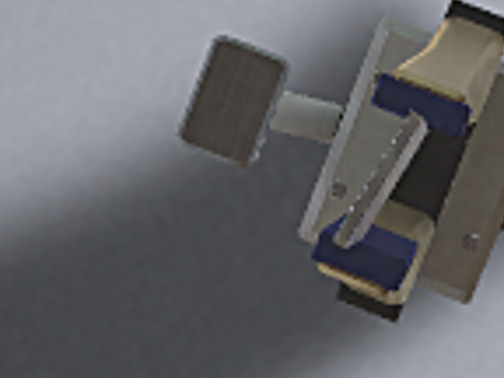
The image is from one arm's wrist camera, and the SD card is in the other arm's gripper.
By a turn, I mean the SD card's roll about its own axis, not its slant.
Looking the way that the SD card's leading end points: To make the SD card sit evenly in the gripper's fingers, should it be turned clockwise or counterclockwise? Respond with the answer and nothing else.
clockwise
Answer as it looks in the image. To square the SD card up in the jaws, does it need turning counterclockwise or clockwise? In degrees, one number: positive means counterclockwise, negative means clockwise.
+9.7
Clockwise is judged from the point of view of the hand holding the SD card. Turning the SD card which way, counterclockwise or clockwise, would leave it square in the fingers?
clockwise
